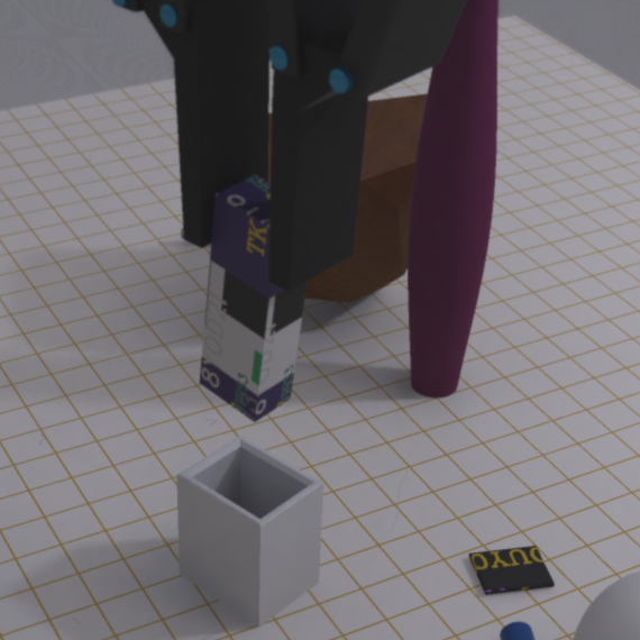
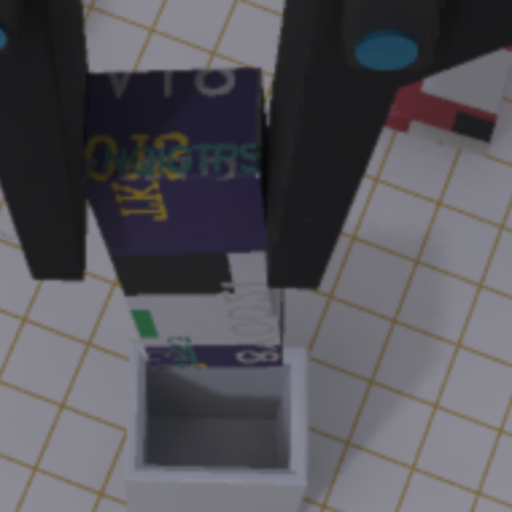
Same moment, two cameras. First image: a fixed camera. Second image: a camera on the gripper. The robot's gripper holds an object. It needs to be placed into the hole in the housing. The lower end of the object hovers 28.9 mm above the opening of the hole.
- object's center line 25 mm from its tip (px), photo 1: (253, 311)
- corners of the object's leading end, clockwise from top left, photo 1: (199, 384), (235, 362), (290, 400), (254, 423)
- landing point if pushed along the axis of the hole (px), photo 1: (244, 485)
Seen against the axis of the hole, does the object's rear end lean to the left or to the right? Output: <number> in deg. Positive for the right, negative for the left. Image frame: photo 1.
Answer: 5
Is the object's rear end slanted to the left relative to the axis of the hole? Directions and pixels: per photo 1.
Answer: no
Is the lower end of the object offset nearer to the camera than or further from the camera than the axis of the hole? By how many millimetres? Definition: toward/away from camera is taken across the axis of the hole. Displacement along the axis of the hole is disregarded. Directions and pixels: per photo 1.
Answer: nearer, 3 mm
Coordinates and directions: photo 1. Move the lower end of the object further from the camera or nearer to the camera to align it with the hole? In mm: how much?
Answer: further, 3 mm
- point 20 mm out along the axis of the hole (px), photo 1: (250, 414)
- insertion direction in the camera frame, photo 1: [-0.03, 0.81, 0.58]
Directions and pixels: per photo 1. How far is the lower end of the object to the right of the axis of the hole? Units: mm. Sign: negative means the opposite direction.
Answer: -1
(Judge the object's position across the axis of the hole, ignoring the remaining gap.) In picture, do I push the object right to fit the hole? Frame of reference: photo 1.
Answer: Yes
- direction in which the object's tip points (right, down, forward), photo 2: [0.08, 0.22, 0.97]
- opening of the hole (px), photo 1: (249, 478)
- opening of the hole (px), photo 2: (217, 411)
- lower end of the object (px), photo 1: (244, 392)
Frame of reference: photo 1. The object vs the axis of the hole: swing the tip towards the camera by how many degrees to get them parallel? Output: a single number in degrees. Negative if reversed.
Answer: 6
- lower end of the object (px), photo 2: (218, 326)
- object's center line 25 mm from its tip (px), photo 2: (200, 249)
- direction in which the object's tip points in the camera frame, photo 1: [-0.11, 0.74, 0.66]
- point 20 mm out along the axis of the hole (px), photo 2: (223, 370)
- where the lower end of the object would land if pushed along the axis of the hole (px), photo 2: (211, 391)
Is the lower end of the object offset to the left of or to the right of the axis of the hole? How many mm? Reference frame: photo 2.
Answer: left, 1 mm
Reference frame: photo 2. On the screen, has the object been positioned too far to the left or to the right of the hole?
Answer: It has been positioned too far to the left.
